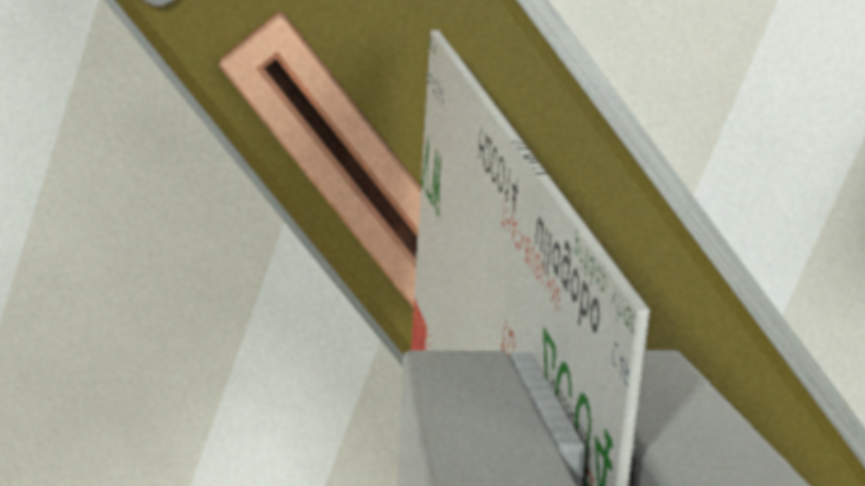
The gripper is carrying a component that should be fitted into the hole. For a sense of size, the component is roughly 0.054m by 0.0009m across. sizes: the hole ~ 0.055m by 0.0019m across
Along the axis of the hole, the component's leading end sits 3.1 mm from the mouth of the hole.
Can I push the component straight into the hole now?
Not yet. Tilt the component's back end 4° left and 6° up in the image, pivoting on its leading end. Twist it 39° counterclockwise, as seen from its back end. Shift the component 1 mm left and 1 mm up in the image. Then push it straight in.
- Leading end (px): x=420, y=255
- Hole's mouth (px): x=411, y=241
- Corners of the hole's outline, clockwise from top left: x=266, y=72, x=278, y=61, x=548, y=401, x=535, y=411
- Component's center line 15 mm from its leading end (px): x=442, y=301
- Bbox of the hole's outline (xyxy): [266, 61, 548, 411]
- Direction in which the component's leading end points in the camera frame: [-0.05, -0.44, 0.90]
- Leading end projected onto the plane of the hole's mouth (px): x=417, y=249
